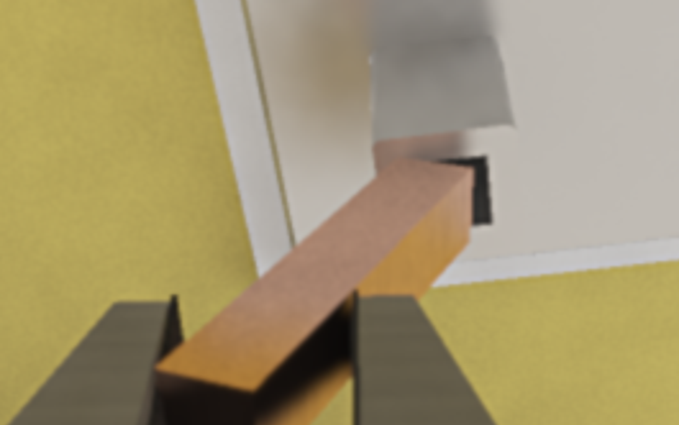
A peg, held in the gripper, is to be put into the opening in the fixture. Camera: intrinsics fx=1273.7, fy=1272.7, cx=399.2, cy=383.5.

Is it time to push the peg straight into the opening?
No. Tilt the peg's rear end 23.1° right and 12.3° to the far side, pivoting on its tip. Turn it 4.8° counterclockwise, as seen from its rear end. Shift the peg 1.9 mm right and 1.3 mm to the far side. Then push it straight in.
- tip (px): [434, 199]
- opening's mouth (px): [450, 194]
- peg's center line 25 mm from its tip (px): [345, 288]
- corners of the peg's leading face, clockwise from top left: [398, 157], [472, 168], [470, 242], [398, 229]
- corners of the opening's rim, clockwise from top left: [404, 164], [487, 154], [493, 224], [413, 233]
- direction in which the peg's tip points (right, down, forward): [0.38, -0.48, 0.79]
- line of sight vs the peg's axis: 30.5°
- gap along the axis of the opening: 2.8 mm
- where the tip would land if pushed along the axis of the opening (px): [433, 187]
